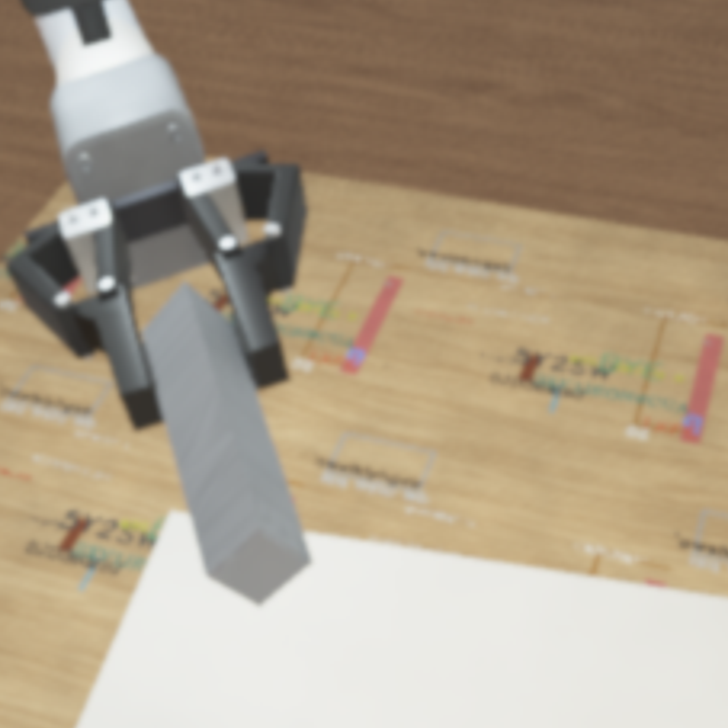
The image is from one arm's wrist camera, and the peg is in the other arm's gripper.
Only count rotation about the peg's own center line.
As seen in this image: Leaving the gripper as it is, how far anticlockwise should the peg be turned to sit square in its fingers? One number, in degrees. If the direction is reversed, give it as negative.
-31
